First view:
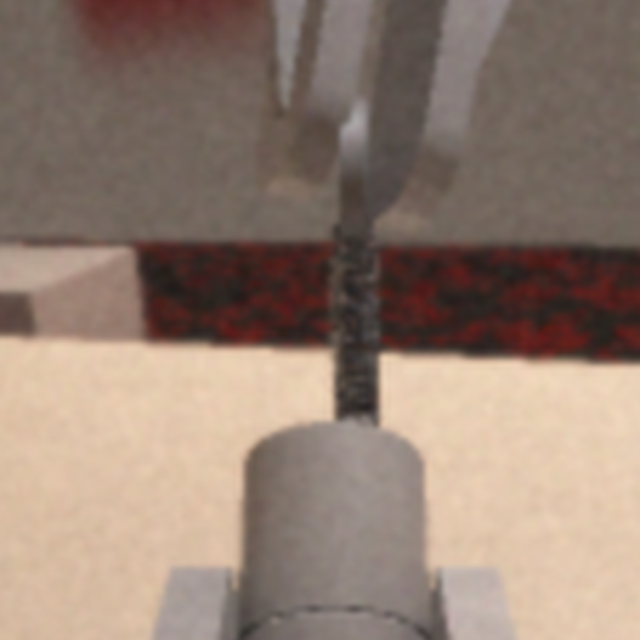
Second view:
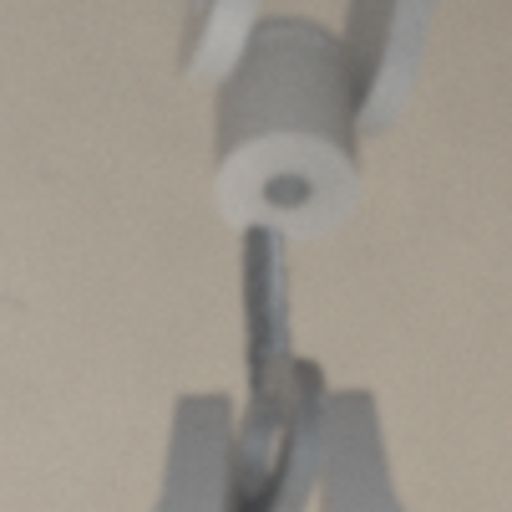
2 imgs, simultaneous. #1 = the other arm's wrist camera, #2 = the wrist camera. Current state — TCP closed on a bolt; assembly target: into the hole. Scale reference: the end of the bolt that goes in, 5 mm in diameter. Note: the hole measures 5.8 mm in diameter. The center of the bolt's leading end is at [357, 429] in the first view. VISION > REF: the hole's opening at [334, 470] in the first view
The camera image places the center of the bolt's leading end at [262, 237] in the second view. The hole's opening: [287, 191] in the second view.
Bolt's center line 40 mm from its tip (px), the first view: [352, 129]
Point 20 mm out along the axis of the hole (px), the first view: [334, 309]
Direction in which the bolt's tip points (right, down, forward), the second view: [-0.04, -0.71, 0.71]
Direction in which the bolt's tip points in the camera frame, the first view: [0.01, 0.88, -0.47]
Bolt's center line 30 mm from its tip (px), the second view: [273, 433]
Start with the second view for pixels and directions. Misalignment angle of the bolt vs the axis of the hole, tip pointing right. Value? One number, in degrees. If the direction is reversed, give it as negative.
-2
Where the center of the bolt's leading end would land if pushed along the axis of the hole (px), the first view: [357, 483]
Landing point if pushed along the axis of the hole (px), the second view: [261, 200]
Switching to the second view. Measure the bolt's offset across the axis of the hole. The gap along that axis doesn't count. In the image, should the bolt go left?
No
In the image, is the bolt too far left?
Yes
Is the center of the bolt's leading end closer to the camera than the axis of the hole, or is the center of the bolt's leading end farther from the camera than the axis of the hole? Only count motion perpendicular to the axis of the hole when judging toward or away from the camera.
Farther
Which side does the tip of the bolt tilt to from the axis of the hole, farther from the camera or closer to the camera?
Farther
